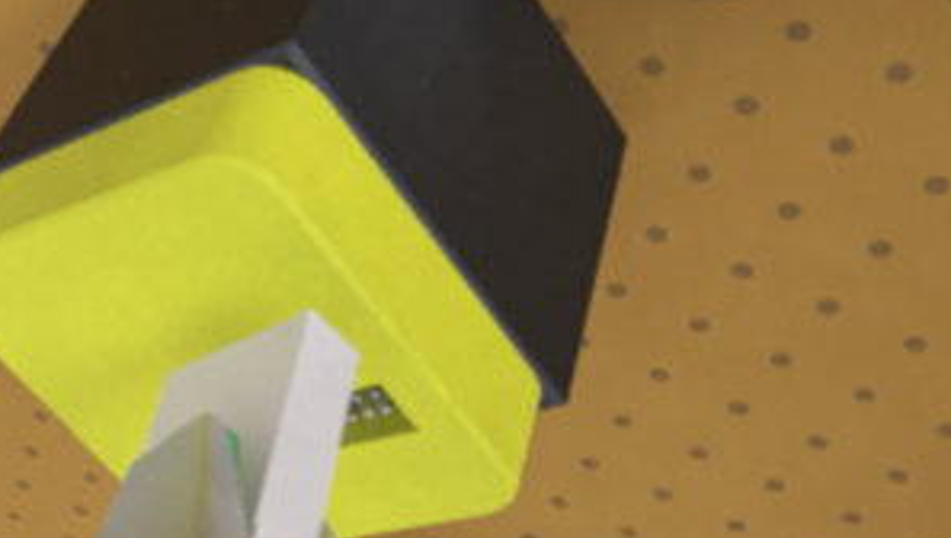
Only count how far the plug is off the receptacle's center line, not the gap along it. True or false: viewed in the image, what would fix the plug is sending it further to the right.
True
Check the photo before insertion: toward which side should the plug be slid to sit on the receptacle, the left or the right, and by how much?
The right, 8.7 mm
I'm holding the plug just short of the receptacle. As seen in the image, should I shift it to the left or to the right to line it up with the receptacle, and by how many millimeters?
To the right, 8.7 mm
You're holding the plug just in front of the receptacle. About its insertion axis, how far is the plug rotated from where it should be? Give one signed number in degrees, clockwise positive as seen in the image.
-5°
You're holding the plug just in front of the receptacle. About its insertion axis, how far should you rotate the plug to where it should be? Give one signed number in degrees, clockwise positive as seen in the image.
+5°
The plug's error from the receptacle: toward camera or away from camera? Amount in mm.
Toward camera, 14.5 mm.
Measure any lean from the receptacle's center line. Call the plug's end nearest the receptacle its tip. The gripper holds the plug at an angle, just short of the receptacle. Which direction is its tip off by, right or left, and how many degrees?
Left, 5 degrees
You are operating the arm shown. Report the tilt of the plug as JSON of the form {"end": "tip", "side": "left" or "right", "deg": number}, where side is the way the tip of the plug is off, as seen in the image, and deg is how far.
{"end": "tip", "side": "left", "deg": 5}
